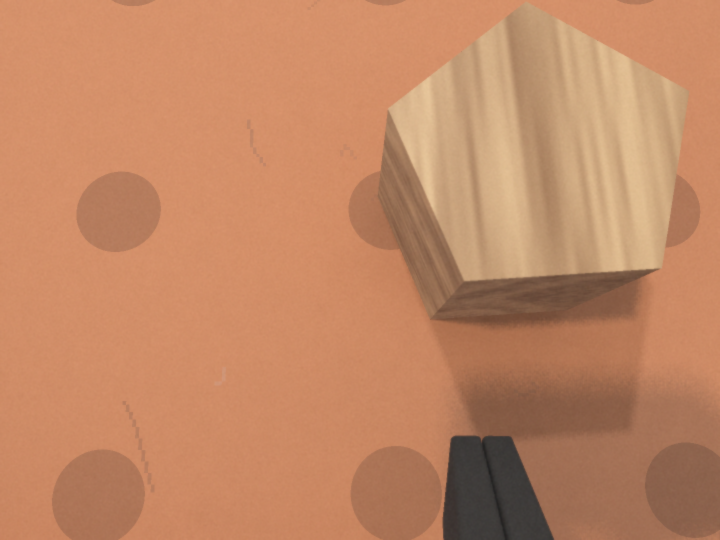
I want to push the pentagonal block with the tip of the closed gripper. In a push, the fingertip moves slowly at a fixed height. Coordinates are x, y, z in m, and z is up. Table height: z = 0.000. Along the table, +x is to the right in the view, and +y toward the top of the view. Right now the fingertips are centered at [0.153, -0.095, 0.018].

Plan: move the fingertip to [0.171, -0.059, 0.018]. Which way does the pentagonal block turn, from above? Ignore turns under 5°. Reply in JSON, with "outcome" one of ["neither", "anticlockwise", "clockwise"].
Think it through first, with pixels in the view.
The push goes from [476, 482] to [567, 274].
In the view, it goes mostly up.
The center of mass is at [512, 191]. Projected to the push's height, it's at [508, 196].
The push's line passes right of the center of mass.
Pushing up, right of the center of mass, turns it counterclockwise.
Answer: {"outcome": "anticlockwise"}
